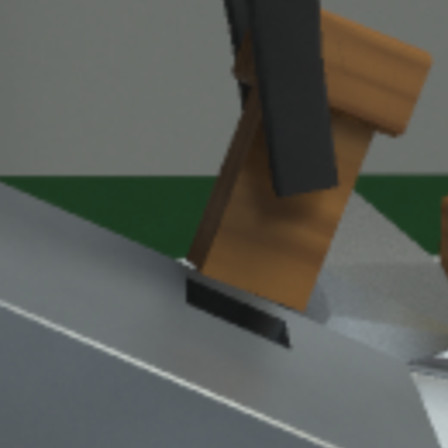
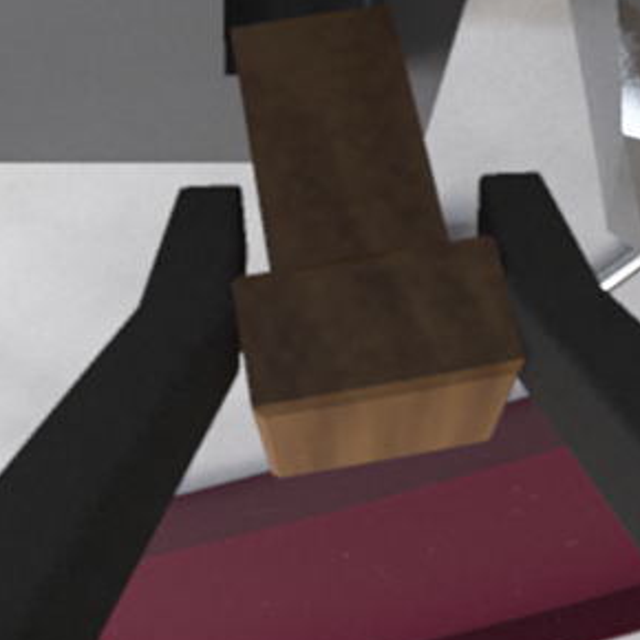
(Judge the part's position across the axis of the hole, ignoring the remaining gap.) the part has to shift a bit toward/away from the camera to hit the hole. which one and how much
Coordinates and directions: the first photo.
toward, 1.4 mm

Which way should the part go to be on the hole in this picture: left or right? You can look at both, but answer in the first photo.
right

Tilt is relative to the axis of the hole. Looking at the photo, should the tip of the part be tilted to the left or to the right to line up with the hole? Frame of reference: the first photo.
To the left.

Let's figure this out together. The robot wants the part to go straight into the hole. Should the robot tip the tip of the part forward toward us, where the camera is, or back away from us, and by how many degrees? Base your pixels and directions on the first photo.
Back away from us, 7.4 degrees.

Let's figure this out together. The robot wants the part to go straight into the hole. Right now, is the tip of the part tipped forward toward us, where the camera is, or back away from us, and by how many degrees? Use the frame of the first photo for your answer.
Forward toward us, 7.4 degrees.

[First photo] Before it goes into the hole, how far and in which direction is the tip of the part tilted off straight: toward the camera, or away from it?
7.4° toward the camera
